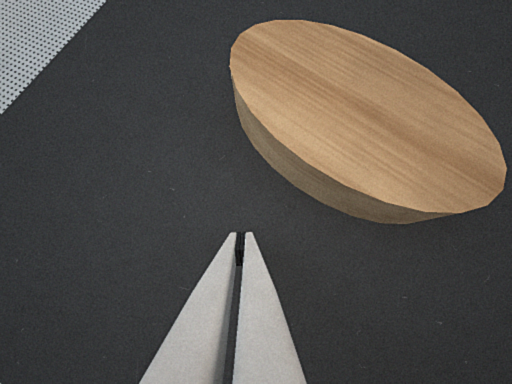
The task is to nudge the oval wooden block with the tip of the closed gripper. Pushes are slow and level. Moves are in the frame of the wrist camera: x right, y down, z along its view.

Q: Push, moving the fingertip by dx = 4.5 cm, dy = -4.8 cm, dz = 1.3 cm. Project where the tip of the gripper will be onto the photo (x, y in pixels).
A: (318, 154)

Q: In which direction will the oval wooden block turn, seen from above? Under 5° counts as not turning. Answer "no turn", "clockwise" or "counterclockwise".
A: no turn

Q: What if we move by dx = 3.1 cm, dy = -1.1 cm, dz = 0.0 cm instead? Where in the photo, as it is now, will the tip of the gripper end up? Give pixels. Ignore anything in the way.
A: (299, 219)

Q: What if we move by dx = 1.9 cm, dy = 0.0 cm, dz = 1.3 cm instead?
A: (275, 234)

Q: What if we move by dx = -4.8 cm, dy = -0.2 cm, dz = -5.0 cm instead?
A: (73, 268)
